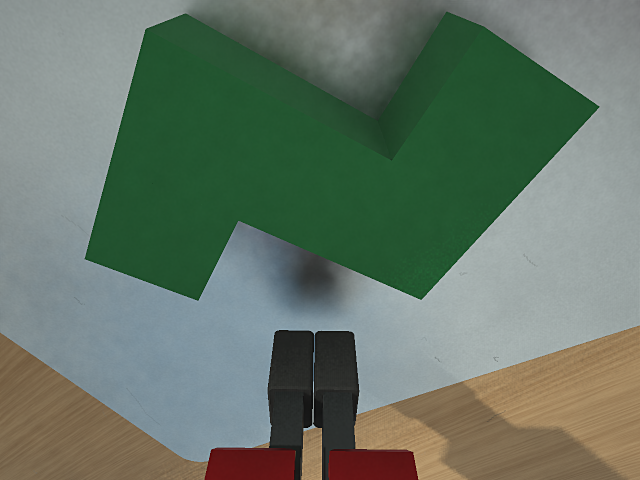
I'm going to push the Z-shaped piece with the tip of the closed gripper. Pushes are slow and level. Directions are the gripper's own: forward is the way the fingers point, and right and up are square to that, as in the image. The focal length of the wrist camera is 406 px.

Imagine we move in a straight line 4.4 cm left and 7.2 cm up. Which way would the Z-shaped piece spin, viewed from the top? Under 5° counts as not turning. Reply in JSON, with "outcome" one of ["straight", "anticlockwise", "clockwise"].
{"outcome": "clockwise"}

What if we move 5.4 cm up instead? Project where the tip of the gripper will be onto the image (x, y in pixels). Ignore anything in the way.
[316, 185]

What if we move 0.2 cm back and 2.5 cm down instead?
[313, 407]

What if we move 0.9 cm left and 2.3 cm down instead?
[284, 397]

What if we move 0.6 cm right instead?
[333, 350]
